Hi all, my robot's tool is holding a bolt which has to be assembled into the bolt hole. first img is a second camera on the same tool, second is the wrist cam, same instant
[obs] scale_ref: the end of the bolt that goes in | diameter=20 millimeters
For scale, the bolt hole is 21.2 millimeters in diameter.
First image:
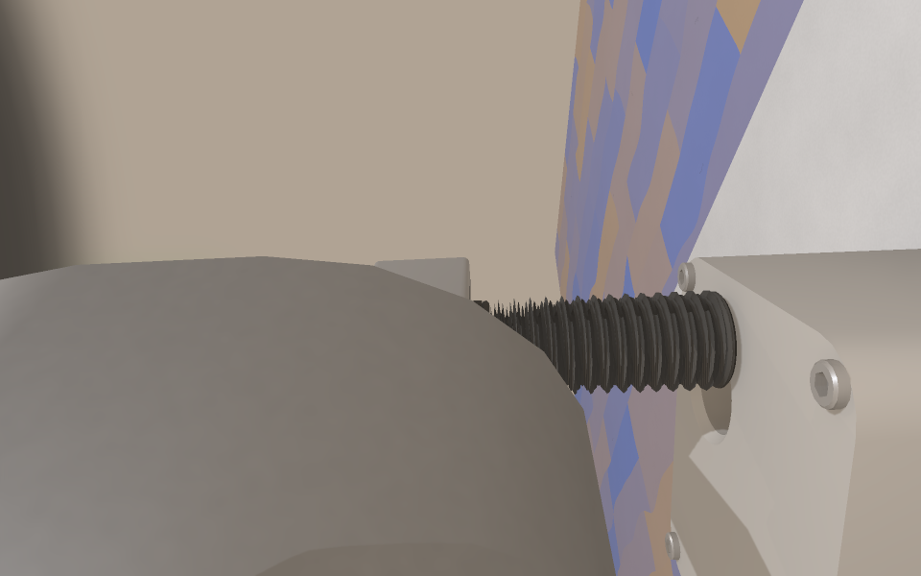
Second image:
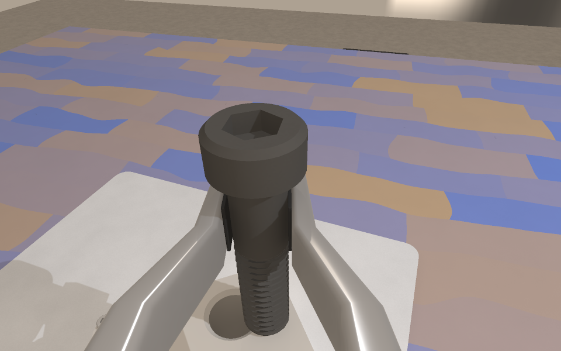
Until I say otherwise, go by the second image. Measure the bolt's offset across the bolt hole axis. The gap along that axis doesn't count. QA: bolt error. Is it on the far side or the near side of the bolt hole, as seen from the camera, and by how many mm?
Near side, 4.2 mm

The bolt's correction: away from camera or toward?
Away from the camera.

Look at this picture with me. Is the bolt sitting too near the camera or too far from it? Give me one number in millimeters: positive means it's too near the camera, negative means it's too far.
+4.2 mm

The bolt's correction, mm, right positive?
-14.1 mm

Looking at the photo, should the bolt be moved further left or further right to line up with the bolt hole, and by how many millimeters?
Further left, 14.1 mm
